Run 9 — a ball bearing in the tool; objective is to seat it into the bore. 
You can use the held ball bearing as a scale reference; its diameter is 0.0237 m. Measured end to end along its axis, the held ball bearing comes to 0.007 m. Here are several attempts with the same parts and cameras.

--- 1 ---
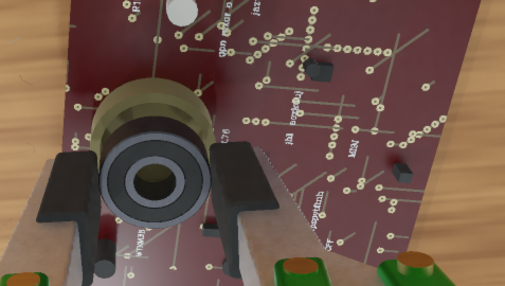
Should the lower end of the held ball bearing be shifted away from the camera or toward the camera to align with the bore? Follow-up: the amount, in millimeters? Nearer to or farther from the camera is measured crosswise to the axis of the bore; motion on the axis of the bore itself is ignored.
0 mm

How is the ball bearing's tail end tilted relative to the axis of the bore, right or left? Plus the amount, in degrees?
0°

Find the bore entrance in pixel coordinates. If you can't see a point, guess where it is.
(152, 150)

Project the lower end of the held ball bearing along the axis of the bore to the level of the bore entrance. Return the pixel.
(152, 150)

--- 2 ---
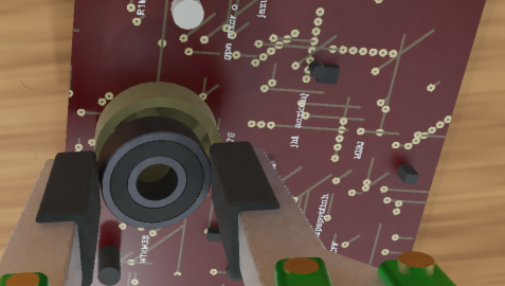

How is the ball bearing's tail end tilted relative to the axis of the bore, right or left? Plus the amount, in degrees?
Right, 7°

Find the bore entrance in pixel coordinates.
(158, 155)

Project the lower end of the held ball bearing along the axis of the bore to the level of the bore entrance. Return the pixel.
(149, 155)

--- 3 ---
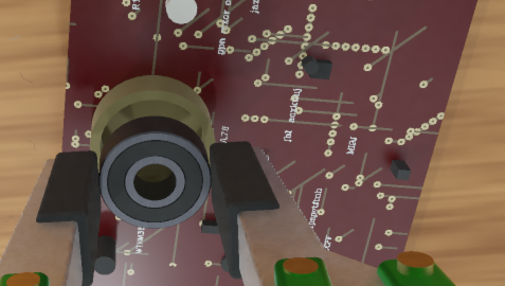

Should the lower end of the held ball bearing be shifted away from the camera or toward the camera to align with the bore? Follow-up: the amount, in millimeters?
0 mm

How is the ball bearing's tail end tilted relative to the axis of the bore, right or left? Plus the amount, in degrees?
0°

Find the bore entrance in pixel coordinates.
(152, 147)

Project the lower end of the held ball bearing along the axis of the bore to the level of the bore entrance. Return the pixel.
(152, 147)

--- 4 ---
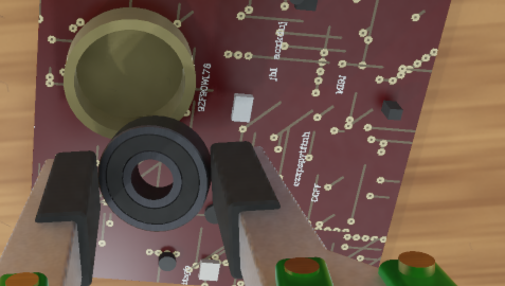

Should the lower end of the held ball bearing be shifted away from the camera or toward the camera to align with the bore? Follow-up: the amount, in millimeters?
Toward, 18 mm

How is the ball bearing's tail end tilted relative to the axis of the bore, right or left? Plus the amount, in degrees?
Left, 12°

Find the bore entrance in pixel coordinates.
(129, 82)

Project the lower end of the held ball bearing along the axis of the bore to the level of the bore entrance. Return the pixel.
(157, 155)

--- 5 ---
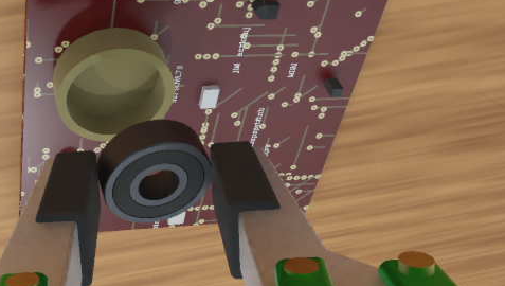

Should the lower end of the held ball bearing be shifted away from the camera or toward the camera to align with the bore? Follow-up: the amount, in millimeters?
Toward, 2 mm

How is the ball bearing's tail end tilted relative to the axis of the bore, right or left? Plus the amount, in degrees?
Right, 3°

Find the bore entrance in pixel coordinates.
(116, 97)

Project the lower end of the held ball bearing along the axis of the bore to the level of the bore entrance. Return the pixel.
(131, 98)

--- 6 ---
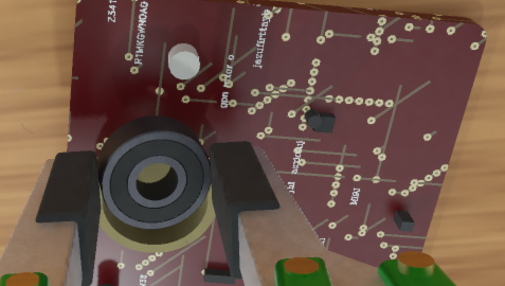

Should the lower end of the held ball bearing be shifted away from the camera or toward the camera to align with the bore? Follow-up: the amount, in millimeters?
Away, 11 mm

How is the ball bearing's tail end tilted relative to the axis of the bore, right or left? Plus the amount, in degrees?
Right, 9°

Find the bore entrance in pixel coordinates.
(154, 201)

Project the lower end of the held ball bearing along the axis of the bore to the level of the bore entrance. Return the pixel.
(150, 160)

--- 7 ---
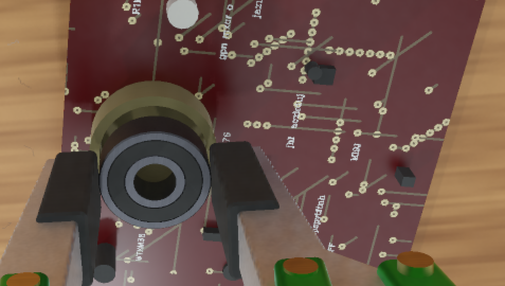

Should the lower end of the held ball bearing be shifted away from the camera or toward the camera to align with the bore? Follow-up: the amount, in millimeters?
0 mm

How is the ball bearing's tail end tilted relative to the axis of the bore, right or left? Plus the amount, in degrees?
0°

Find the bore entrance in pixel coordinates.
(153, 154)

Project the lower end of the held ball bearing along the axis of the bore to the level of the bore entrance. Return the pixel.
(153, 154)

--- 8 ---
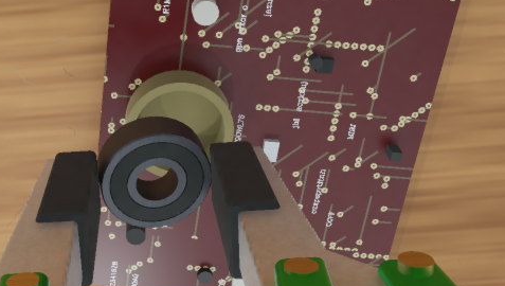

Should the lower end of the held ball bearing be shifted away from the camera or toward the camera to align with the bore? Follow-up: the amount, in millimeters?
Away, 10 mm

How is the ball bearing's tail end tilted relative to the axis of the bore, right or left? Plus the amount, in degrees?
Right, 8°

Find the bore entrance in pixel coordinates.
(179, 132)

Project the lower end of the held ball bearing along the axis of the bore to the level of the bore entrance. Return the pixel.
(147, 100)
